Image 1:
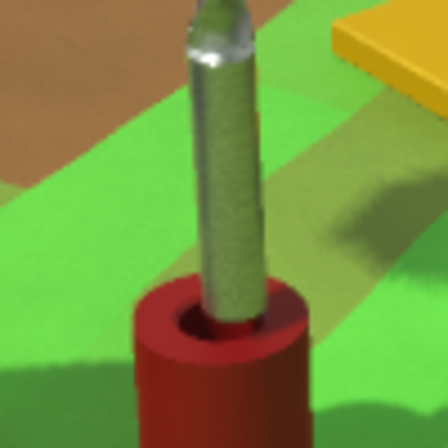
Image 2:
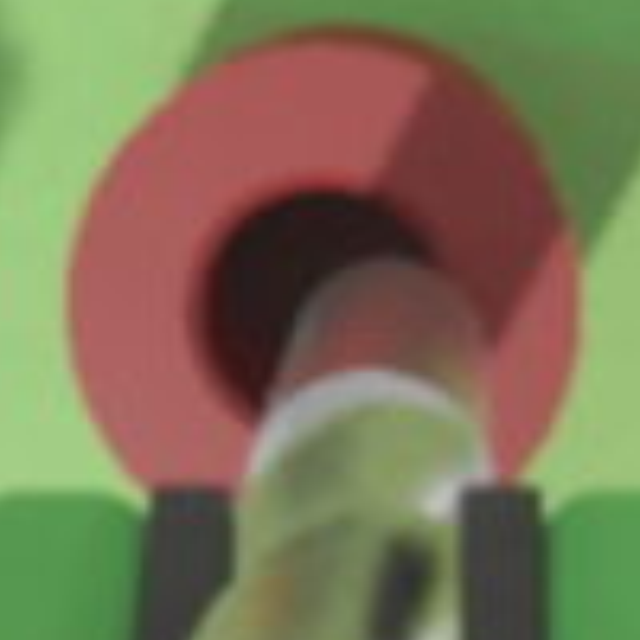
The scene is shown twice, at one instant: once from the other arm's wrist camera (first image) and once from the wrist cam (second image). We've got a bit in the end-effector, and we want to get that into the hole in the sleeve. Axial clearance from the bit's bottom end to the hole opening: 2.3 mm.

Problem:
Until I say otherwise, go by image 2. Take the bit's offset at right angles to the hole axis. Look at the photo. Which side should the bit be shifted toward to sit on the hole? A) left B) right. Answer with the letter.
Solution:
A

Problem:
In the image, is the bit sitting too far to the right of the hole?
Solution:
Yes

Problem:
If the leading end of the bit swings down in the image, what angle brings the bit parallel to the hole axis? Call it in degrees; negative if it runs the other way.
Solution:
0.6

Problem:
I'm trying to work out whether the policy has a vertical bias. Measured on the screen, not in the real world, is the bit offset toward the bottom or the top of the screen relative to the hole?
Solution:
Bottom
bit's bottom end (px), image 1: (235, 308)
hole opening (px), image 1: (220, 316)
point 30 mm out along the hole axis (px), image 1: (208, 64)
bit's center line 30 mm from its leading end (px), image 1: (221, 54)
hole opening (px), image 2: (323, 311)
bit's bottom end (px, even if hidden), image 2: (389, 354)
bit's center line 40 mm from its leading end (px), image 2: (361, 553)
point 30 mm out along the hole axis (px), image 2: (289, 422)
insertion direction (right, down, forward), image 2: [0.00, -0.24, 0.97]
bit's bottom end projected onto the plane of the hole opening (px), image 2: (390, 347)
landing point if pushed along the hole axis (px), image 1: (236, 327)

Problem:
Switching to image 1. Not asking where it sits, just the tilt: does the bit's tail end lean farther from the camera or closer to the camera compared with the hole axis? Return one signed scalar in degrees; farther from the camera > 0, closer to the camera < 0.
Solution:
-0.5

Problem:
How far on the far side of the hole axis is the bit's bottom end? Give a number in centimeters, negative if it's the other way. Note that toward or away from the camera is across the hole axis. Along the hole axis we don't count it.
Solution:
-0.23
